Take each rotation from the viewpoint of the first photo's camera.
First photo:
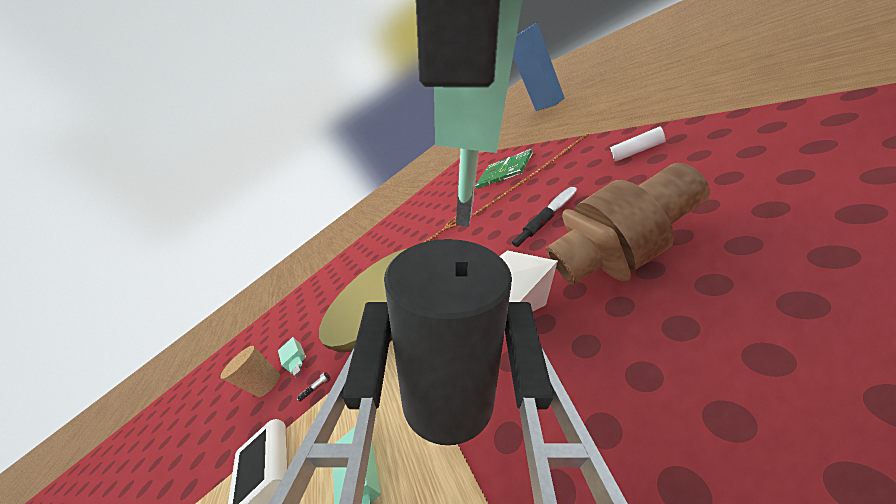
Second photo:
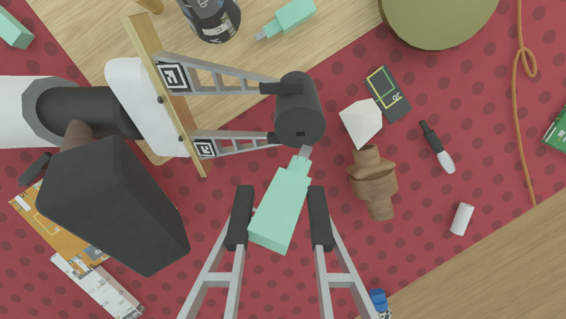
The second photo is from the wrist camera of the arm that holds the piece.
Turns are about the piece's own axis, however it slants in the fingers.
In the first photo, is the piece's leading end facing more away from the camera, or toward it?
away
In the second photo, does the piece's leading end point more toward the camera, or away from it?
away
